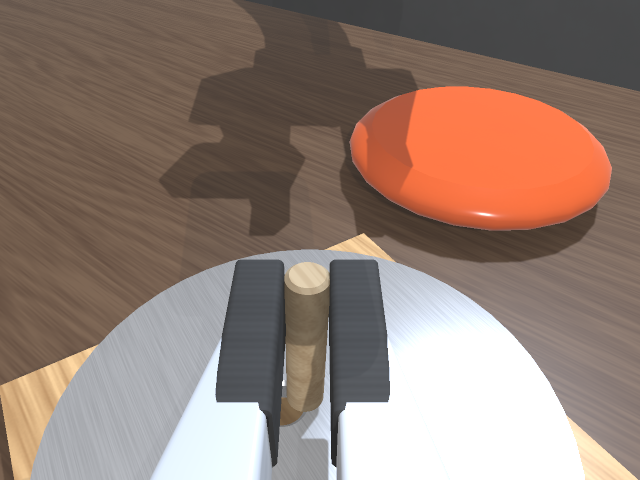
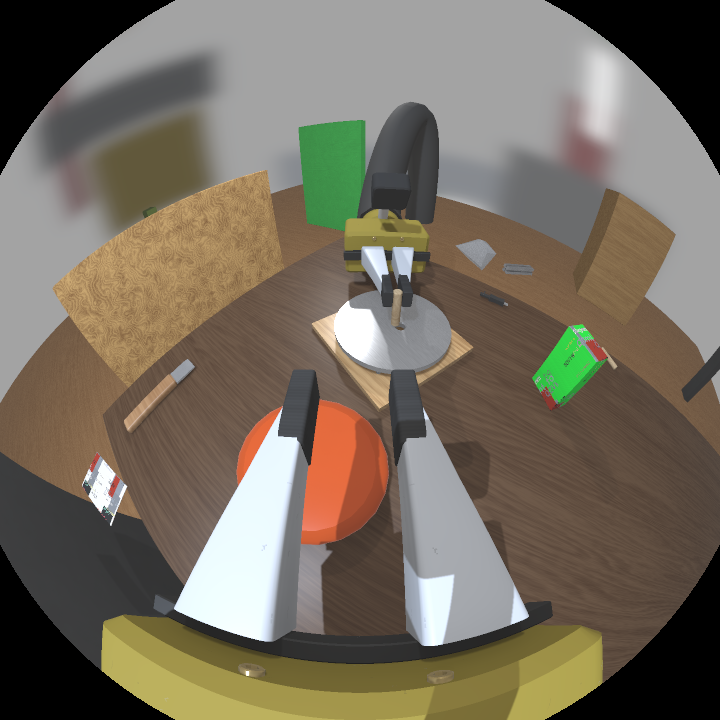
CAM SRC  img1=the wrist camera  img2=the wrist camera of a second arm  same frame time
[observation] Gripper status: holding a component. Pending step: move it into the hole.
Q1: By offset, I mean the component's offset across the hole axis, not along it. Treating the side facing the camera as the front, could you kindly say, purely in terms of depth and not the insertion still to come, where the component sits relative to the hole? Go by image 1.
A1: In front of it
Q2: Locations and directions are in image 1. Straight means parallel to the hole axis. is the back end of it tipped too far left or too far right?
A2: right
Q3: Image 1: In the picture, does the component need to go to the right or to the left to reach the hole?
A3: It needs to go to the left.
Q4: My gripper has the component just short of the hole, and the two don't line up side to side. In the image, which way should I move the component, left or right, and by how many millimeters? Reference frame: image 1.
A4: Left, 6 mm
